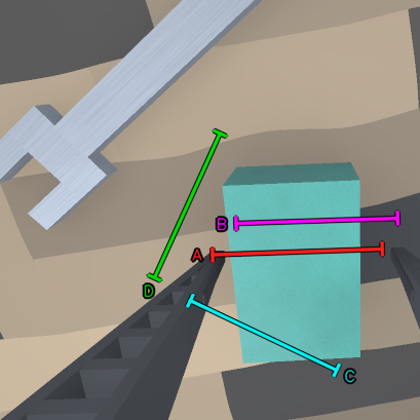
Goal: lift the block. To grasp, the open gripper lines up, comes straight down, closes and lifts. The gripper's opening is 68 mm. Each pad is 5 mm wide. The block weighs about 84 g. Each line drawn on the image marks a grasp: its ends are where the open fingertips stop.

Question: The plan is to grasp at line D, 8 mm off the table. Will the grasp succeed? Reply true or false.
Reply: false
